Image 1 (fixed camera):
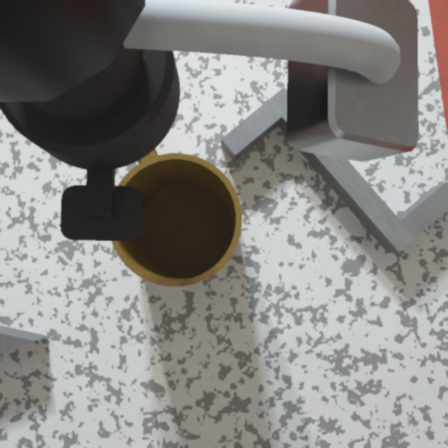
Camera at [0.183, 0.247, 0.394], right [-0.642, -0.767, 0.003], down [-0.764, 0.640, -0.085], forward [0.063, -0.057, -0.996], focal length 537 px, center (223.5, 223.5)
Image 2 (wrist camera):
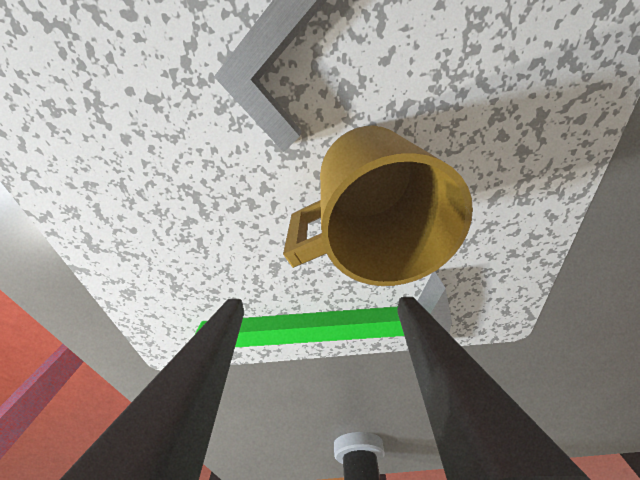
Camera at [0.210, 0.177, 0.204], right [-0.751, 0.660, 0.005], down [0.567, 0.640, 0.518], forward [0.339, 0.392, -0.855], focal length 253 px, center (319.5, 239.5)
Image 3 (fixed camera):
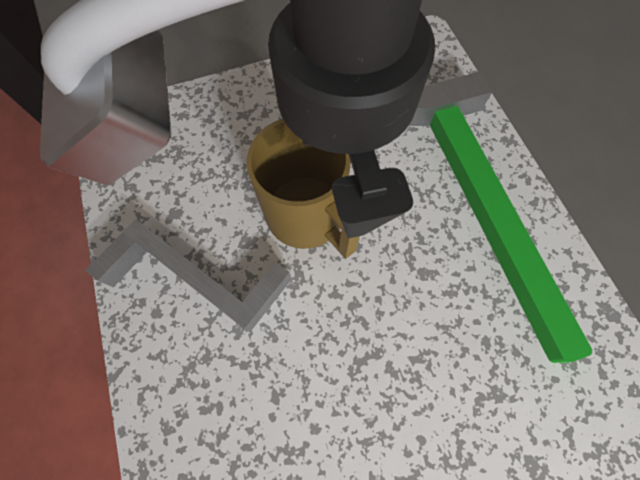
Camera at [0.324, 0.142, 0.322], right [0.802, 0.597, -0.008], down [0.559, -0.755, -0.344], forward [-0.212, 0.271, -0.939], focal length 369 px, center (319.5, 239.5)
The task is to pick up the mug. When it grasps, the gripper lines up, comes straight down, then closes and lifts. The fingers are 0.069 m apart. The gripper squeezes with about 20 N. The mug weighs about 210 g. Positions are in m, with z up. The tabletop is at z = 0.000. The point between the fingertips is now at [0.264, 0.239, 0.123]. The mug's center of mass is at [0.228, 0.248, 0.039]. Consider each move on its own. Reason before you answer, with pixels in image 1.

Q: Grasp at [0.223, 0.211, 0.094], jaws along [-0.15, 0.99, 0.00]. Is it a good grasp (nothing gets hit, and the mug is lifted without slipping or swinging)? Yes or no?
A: Open fingertips: [185, 219] and [266, 128]
Their height above the table: 0.094 m
Way in: clear.
Between the pads: nothing. They close 0.002 m short of it.
Answer: No

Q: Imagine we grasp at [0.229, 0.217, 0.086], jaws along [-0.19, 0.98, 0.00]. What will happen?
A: Open fingertips: [173, 221] and [248, 129]
Their height above the table: 0.086 m
Way in: clear.
The fingers overlap it by 0.006 m from their tips.
Width at the pads: 0.003 m
Once gripped, the pads press on it head-on.
Weight: about 210 g
Center of mass: [178, 218], 0.034 m horizontally from the middle of where it's gripped
The pads can hold that.
Answer: It's held firmly, and lifts cleanly.

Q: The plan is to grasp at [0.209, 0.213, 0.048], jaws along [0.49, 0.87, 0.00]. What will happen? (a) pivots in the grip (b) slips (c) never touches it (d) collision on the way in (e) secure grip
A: Open fingertips: [185, 214] and [290, 195]
Their height above the table: 0.048 m
Way in: clear.
The fingers overlap it by 0.043 m from their tips.
Width at the pads: 0.006 m
Once gripped, the pads press on it head-on.
Weight: about 210 g
Center of mass: [178, 218], 0.037 m horizontally from the middle of where it's gripped
The pads can hold that.
Answer: e

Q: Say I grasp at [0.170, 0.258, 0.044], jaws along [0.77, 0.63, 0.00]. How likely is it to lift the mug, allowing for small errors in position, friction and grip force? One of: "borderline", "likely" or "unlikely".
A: Open fingertips: [170, 286] and [275, 306]
Their height above the table: 0.044 m
Way in: a finger hits the mug at [159, 280].
Answer: unlikely

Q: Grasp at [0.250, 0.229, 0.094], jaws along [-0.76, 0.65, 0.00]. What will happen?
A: Open fingertips: [170, 218] and [173, 98]
Their height above the table: 0.094 m
Way in: clear.
Between the pads: nothing. They close 0.003 m short of it.
Answer: The fingers miss it, and close on air.

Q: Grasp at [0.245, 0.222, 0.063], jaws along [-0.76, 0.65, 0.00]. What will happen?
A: Open fingertips: [188, 221] and [190, 112]
Their height above the table: 0.063 m
Way in: clear.
The fingers overlap it by 0.028 m from their tips.
Width at the pads: 0.005 m
Once gripped, the pads press on it head-on.
Weight: about 210 g
Center of mass: [178, 218], 0.031 m horizontally from the middle of where it's gripped
The pads can hold that.
Answer: It's held firmly, and lifts cleanly.
